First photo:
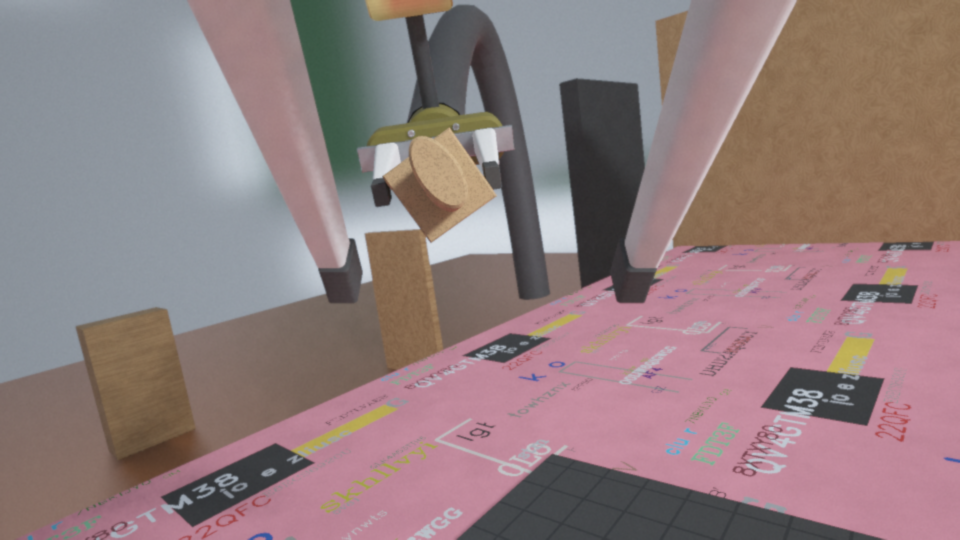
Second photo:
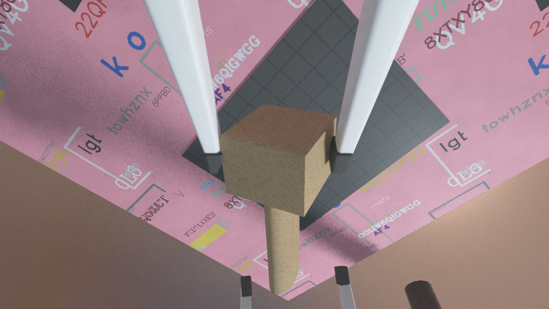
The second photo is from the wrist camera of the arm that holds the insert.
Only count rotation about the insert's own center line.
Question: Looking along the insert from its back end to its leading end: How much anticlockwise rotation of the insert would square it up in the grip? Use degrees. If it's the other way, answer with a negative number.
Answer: +27
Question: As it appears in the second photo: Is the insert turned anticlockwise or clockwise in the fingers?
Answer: Clockwise
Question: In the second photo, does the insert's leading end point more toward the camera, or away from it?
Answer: Away
